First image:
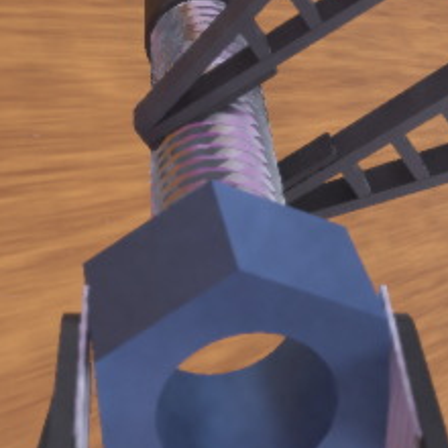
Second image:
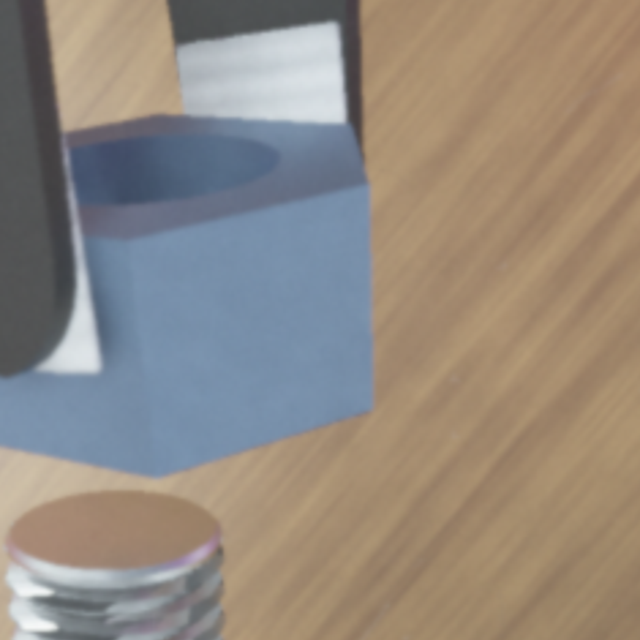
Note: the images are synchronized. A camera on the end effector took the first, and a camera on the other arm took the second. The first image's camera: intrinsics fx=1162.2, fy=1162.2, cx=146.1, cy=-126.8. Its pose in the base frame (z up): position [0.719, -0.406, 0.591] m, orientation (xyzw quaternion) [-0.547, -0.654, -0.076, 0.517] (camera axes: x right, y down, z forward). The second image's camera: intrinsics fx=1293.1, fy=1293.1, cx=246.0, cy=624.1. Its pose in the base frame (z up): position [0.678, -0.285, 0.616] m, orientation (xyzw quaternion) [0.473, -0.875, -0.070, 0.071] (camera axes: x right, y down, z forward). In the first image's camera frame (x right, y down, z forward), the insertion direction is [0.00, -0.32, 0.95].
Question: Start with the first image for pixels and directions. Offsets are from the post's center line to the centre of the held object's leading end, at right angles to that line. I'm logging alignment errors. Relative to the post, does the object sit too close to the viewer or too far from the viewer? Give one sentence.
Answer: It sits too close to the viewer.
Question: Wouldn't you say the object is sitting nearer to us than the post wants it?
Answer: Yes
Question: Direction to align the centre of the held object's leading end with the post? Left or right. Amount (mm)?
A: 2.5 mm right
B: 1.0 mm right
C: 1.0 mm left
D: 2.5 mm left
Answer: B
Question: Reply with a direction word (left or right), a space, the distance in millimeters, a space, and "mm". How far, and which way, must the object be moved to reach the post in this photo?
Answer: right 1.0 mm
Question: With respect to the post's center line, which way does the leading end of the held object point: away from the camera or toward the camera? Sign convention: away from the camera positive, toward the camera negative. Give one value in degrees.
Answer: -1
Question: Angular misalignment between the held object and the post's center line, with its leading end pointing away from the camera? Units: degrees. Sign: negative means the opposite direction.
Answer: -1
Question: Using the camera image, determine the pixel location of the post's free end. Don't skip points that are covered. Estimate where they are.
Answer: (223, 270)
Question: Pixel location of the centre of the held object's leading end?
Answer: (219, 306)
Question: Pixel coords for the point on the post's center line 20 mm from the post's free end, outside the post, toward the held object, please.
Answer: (234, 378)
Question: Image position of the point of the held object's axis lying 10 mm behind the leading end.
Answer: (234, 364)
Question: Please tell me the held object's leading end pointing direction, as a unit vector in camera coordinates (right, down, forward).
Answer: [-0.12, -0.31, 0.94]
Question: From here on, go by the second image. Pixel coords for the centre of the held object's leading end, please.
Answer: (169, 379)
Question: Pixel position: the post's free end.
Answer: (113, 527)
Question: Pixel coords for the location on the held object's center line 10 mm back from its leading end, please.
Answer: (156, 259)
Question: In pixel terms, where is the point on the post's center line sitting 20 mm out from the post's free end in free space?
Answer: (102, 300)
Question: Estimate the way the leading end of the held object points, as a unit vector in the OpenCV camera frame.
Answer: [0.07, 0.83, 0.55]
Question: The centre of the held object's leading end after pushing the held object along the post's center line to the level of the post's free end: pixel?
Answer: (173, 535)
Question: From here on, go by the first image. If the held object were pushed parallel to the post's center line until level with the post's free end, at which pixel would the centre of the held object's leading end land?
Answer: (212, 236)
